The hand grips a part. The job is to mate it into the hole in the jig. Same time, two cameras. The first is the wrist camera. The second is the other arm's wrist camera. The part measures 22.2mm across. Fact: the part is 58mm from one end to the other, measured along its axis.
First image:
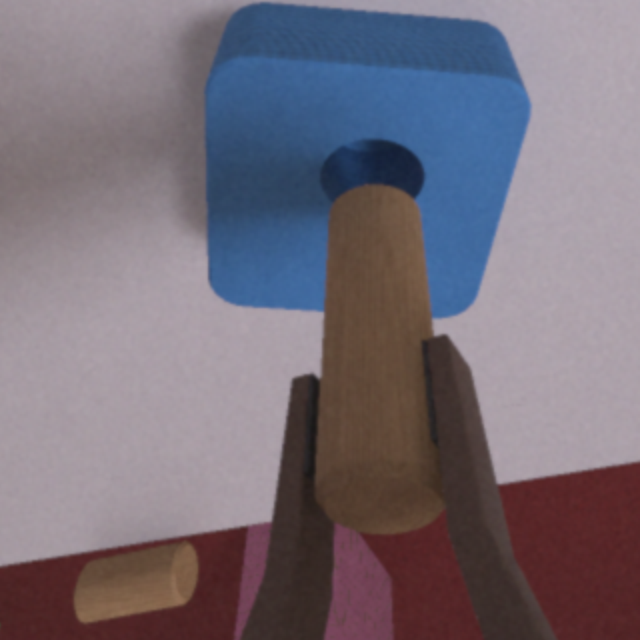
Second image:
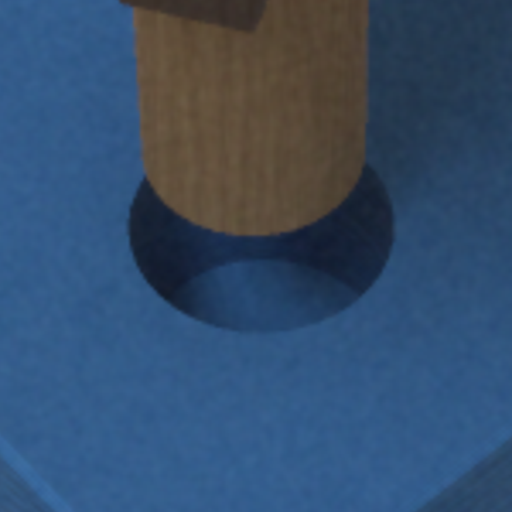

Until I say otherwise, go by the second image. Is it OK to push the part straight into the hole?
Yes. It's lined up and straight, so push it straight in.
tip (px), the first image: x=374, y=212
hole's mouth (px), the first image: x=372, y=178
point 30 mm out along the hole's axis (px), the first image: x=375, y=285
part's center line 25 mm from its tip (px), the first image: x=377, y=310
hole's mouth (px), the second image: x=261, y=223
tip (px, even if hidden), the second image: x=253, y=157
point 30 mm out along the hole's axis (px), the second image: x=257, y=26
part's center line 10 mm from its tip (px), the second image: x=252, y=91
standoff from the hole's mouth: 10.2 mm
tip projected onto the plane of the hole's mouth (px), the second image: x=255, y=222
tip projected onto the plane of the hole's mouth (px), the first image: x=373, y=180
